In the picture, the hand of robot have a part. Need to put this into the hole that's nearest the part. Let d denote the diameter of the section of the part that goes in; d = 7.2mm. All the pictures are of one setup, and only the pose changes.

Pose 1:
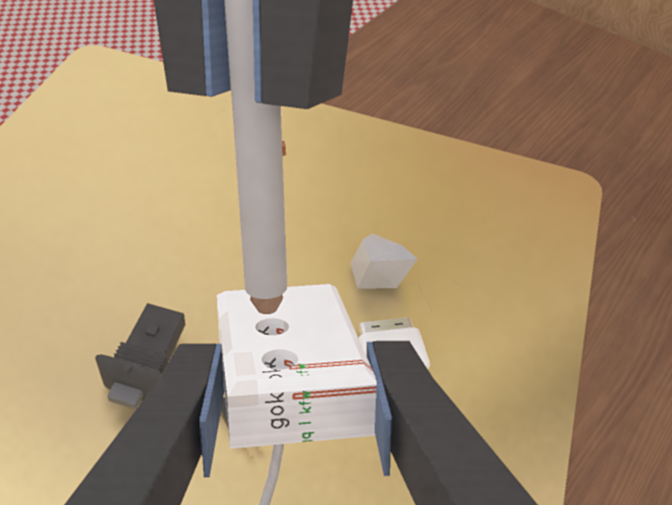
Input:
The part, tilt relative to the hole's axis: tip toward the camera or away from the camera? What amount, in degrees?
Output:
away, 3°

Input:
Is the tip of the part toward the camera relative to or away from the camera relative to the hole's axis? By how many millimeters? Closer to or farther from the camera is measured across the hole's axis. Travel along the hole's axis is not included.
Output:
away, 3.2 mm

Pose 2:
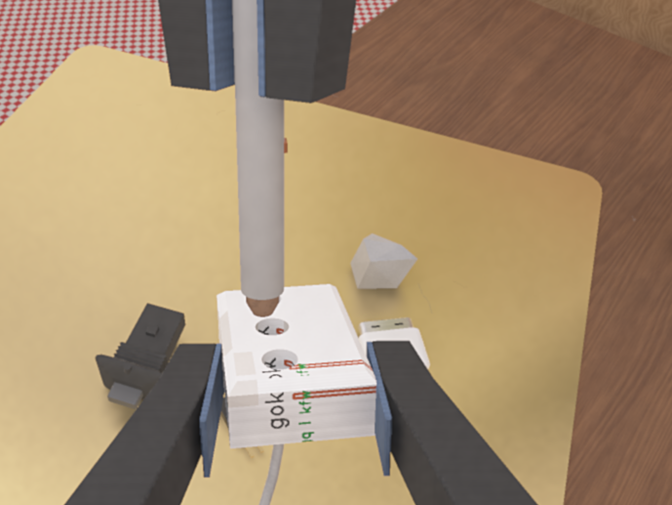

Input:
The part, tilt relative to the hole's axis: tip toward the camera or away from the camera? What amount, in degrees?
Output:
toward, 1°

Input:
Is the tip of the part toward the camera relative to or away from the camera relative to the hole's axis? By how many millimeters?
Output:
away, 0.5 mm

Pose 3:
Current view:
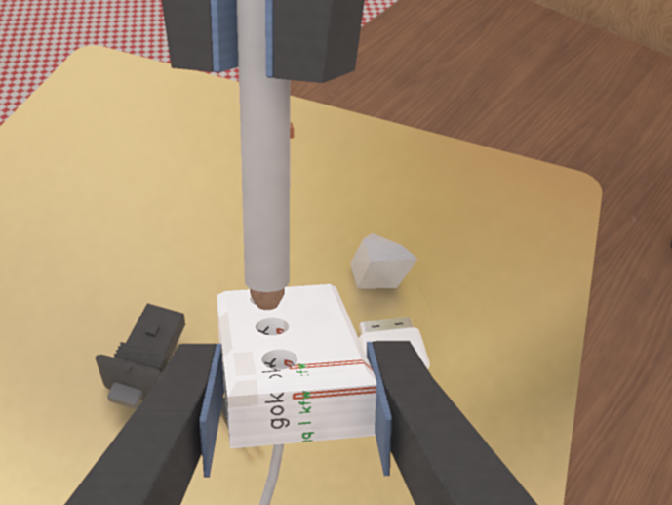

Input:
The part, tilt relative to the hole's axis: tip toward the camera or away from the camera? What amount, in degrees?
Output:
0°

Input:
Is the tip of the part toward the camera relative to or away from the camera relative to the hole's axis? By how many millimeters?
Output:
toward, 3.7 mm

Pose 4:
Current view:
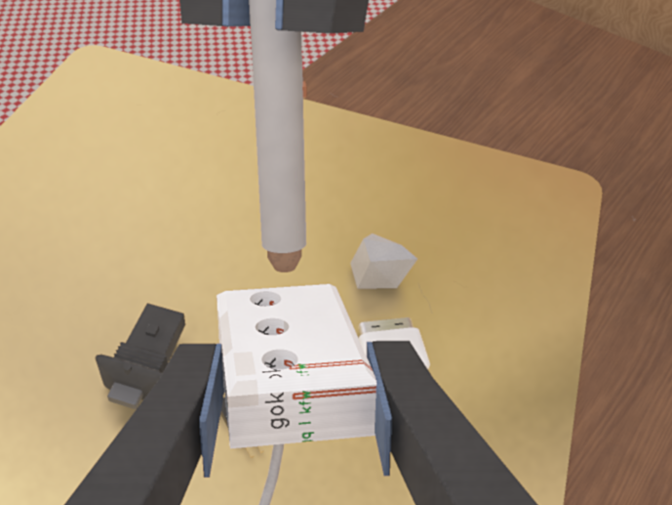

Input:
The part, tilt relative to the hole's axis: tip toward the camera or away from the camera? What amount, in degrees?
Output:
toward, 1°

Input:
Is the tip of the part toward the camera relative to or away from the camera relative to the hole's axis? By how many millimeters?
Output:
away, 0.4 mm

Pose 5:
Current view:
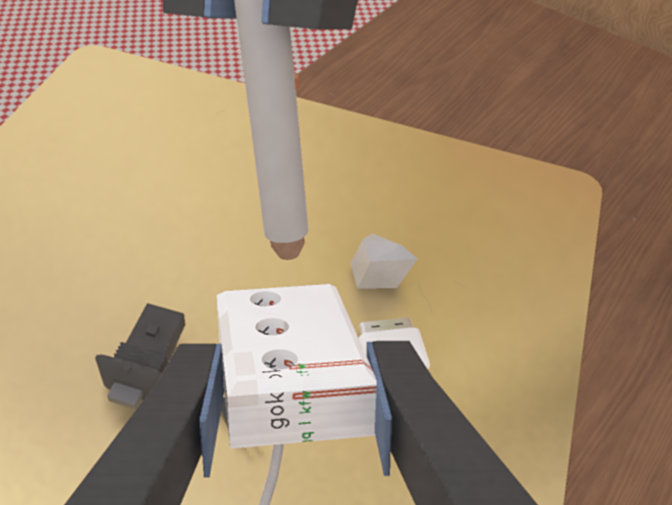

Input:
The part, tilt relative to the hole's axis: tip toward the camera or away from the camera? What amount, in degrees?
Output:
away, 5°

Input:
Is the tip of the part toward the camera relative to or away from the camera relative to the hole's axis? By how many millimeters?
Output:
away, 3.0 mm

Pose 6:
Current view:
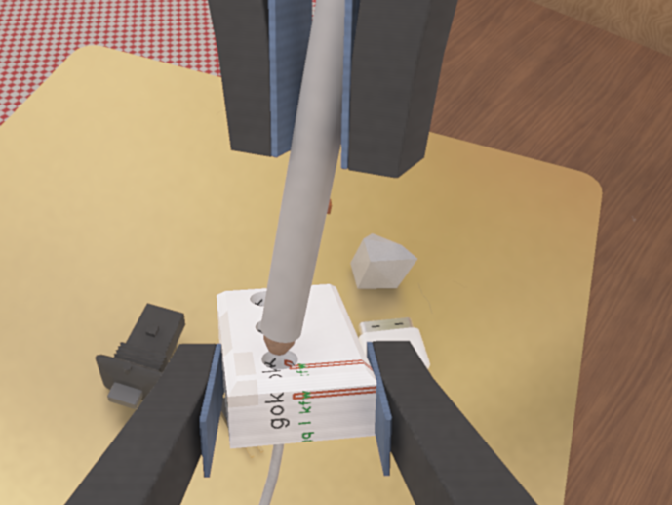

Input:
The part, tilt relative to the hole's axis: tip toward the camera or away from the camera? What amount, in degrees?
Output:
away, 6°

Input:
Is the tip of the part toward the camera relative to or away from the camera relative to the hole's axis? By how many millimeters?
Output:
away, 2.5 mm
